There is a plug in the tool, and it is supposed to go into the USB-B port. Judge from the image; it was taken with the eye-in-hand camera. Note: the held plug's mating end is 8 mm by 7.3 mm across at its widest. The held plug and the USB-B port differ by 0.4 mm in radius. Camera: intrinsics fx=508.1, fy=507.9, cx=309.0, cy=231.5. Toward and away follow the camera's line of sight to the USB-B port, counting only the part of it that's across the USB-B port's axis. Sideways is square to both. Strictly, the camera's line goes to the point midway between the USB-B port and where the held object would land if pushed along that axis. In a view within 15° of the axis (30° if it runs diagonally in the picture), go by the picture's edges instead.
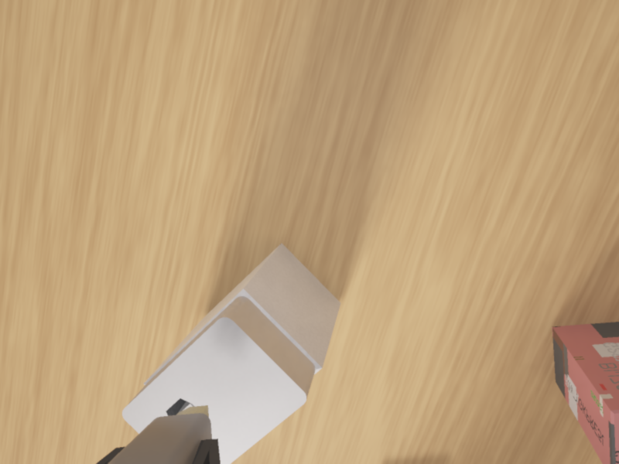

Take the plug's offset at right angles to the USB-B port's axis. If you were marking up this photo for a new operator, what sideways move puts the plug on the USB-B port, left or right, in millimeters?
Left, 3.2 mm

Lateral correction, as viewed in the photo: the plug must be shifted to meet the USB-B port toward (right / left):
Left

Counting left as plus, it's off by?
-3.2 mm

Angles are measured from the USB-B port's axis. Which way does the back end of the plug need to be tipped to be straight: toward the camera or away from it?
The back end needs to be tipped away from the camera.

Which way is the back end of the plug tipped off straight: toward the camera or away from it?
The back end is tipped toward the camera.

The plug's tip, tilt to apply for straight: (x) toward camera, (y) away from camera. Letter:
x

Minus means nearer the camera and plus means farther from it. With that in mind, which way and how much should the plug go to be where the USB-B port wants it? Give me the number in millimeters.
+7.2 mm

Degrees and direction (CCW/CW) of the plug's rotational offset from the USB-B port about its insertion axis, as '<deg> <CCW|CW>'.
51 CCW

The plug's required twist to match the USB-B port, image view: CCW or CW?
CW
